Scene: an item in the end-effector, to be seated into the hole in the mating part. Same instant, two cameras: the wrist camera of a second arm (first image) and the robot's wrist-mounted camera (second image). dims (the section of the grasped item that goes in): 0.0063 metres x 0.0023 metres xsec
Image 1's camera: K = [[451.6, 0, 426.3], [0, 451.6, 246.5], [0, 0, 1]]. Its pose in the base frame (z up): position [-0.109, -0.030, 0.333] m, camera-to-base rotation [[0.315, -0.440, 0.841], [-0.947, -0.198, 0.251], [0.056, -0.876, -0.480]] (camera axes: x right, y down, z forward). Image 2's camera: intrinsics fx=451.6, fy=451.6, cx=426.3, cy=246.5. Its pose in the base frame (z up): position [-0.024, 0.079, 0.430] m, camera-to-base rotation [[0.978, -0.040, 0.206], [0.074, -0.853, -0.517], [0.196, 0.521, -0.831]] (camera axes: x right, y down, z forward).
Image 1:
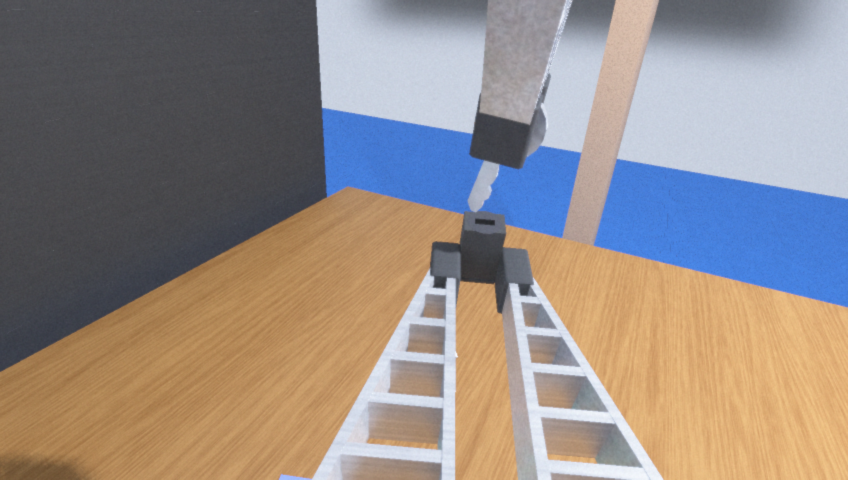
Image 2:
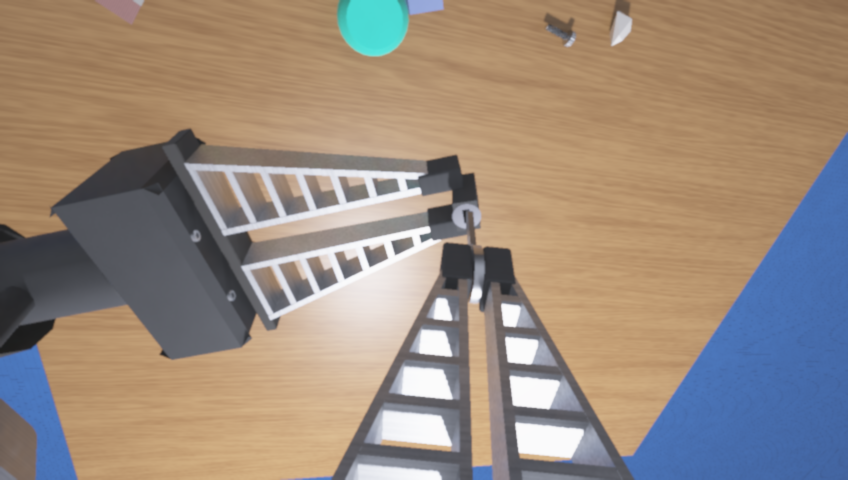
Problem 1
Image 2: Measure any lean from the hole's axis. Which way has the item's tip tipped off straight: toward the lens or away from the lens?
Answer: Toward the lens, by 11°.

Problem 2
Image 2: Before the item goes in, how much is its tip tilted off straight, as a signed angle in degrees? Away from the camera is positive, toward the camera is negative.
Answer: -11°

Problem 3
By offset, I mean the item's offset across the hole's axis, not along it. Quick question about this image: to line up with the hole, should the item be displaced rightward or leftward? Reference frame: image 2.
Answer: It should be displaced leftward.

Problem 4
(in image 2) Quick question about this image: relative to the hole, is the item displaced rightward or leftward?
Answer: It's displaced rightward.

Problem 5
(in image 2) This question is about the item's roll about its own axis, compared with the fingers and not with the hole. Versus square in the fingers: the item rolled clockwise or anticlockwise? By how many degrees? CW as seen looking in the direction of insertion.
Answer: 0°

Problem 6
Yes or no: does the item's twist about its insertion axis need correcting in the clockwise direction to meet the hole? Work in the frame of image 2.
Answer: No

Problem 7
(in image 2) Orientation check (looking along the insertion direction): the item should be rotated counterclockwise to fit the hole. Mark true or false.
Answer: True

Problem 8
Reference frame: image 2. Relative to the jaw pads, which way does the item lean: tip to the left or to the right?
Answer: left

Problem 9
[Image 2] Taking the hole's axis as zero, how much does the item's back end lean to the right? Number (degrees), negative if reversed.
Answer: +2

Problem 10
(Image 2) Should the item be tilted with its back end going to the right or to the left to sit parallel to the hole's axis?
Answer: left

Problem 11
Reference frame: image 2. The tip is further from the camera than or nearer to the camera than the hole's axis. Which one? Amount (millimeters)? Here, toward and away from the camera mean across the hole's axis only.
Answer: nearer, 4.4 mm

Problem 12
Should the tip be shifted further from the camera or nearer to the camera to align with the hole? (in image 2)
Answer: further
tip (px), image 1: [474, 209]
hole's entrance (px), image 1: [484, 222]
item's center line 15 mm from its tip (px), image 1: [489, 174]
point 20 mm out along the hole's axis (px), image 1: [494, 173]
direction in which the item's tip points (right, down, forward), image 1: [-0.25, 0.70, 0.67]
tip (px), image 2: [468, 212]
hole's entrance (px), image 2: [466, 216]
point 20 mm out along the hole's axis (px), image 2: [467, 243]
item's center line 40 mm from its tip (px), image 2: [475, 289]
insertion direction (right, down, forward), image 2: [0.05, -0.59, 0.81]
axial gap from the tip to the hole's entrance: 4.0 mm
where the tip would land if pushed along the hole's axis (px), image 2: [468, 207]
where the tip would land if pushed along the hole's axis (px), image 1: [472, 218]

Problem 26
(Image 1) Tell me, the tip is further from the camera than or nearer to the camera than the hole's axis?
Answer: further

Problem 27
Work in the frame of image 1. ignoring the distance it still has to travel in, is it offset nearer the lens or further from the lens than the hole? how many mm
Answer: further from the lens, 0.8 mm

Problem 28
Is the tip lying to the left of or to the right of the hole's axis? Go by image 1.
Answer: left

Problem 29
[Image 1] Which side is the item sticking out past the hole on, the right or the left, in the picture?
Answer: left
